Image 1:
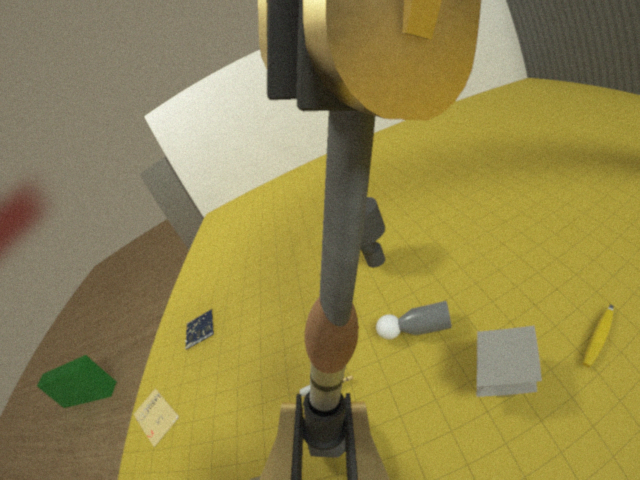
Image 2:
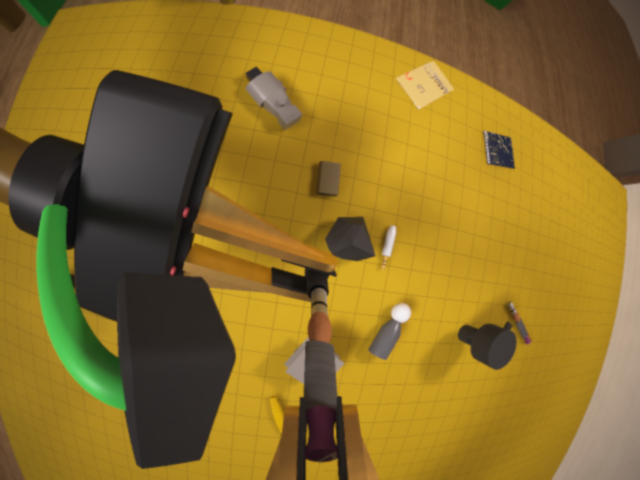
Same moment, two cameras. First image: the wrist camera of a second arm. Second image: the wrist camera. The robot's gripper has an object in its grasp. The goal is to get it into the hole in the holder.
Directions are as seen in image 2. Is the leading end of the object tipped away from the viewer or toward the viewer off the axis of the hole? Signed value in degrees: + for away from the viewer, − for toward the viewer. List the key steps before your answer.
Leading end at (319, 294)
50 mm back along its center line: (320, 367)
If it were straight, that would be at (323, 364)
The difference has a component of 2.8 px away from the viewer
At about 1.76 px/mm, that's 2.8 / 1.76 = 1.6 mm
Its tail end leans asin(1.6 / 50) = 2° that way, so its leading end points toward the viewer
So: -2
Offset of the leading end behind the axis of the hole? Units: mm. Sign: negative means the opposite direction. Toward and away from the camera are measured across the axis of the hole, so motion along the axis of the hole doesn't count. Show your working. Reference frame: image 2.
Image 2: leading end at (319, 294), hole at (317, 292)
Image 1: leading end at (324, 398), hole at (324, 402)
Let g be the gap along the axis, d the offset away from image 2's camera, and s the offset to the right in image 2
s ≈ 0.6 mm
In image 2 it looks 1.0 mm out along the axis: 0.54 g + 0.84 d = 1.0
In image 1 it looks 0.0 mm across the axis (right is positive): 0.89 d - 0.46 s = 0.0
Solving: g = 1.4 mm, d = 0.3 mm
So: +0.3
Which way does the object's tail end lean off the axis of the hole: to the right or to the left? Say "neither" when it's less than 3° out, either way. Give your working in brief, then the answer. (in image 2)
Leading end at (319, 294)
50 mm back along its center line: (320, 367)
If it were straight, that would be at (323, 364)
The difference has a component of 3.0 px to the left
At about 2.64 px/mm, that's 3.0 / 2.64 = 1.1 mm
Its tail end leans asin(1.1 / 50) = 1° that way, so its leading end points to the right
So: neither
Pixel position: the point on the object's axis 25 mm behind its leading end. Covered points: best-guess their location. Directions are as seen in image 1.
(330, 344)
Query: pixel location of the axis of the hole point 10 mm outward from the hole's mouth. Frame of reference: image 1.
(324, 385)
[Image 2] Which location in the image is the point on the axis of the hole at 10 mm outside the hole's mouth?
(318, 303)
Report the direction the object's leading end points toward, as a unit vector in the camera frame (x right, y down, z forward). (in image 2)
[-0.01, -0.41, 0.91]
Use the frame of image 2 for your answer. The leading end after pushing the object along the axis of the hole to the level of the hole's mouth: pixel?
(318, 292)
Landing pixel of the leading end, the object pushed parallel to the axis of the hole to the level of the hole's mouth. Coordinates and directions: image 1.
(324, 400)
